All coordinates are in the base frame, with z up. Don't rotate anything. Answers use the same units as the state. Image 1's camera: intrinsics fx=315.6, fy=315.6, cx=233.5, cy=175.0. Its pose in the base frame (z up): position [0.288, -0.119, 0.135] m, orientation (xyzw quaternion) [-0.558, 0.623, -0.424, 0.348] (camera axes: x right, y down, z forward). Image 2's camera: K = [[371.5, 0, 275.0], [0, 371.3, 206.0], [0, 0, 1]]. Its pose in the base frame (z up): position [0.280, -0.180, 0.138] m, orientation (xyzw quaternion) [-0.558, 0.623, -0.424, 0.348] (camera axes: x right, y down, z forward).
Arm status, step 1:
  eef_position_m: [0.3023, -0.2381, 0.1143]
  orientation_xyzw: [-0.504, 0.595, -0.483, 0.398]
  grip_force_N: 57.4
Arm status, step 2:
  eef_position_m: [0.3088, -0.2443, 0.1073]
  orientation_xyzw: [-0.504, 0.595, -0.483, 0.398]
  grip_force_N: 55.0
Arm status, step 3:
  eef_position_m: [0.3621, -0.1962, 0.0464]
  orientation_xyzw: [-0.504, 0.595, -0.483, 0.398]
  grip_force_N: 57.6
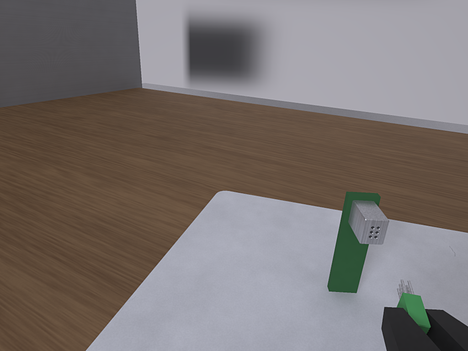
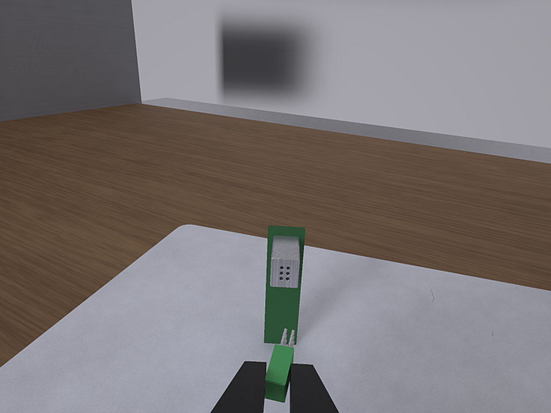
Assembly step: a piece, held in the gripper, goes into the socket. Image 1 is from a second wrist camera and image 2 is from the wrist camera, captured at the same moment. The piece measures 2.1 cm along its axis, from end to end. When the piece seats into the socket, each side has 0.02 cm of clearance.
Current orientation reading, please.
[-0.504, 0.595, -0.483, 0.398]
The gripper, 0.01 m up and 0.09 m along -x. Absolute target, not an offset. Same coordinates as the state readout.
[0.2721, -0.1962, 0.0564]
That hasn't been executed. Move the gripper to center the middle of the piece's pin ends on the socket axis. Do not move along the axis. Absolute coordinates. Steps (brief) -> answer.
Now at [0.3621, -0.1962, 0.0464]
Move by [0.0004, 0.0023, 0.0057]
x: 0.3621 + 0.0004 = 0.3625
y: -0.1962 + 0.0023 = -0.1939
z: 0.0464 + 0.0057 = 0.0521
Answer: [0.3625, -0.1939, 0.0521]
